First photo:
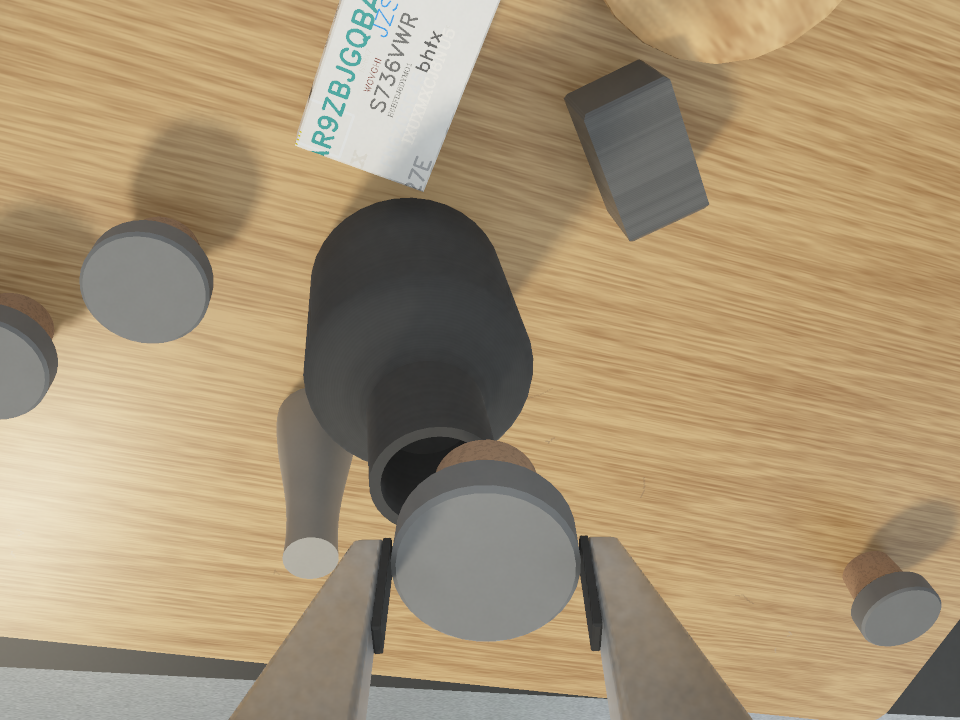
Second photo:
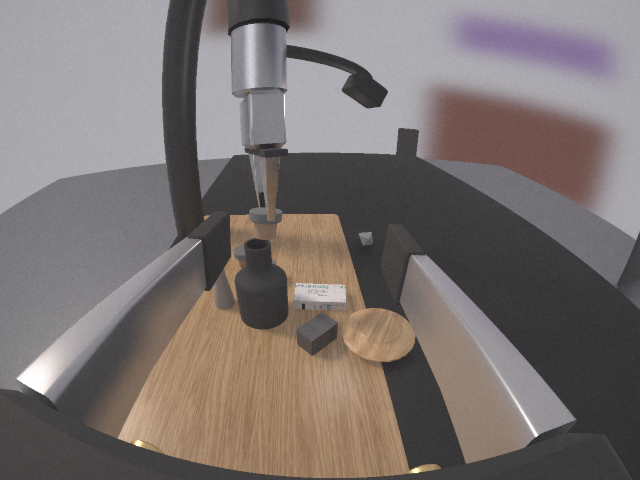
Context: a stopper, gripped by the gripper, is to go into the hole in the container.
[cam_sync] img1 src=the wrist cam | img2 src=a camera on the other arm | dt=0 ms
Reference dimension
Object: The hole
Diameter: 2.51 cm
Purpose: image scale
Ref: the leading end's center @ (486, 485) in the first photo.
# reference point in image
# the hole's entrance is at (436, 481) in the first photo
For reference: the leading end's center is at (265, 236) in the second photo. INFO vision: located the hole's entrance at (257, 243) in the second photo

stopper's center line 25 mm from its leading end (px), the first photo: (485, 557)
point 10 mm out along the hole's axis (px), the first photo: (440, 510)
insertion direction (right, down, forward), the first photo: [-0.14, -0.50, 0.86]
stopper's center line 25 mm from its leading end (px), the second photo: (265, 213)
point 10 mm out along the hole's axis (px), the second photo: (256, 235)
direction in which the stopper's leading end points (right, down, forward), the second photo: [-0.09, 0.95, 0.30]
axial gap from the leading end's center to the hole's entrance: 12.4 mm
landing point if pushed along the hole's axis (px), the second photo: (265, 246)
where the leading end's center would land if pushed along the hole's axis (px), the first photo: (478, 451)
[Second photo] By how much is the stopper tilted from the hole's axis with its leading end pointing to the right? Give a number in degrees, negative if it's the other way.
-6
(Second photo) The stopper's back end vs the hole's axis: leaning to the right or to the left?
right
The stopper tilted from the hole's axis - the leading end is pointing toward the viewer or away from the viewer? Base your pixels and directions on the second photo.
toward
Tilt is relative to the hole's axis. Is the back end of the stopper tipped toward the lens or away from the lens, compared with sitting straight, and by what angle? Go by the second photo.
Away from the lens, 9°
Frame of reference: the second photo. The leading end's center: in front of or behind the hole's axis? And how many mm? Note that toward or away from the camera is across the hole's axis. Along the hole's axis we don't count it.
in front, 8.3 mm
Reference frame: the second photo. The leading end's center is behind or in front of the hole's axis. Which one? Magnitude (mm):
in front, 8.3 mm
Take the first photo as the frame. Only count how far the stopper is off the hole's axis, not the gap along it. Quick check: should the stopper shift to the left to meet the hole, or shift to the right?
It should shift to the left.
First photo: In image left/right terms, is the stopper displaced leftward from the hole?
No
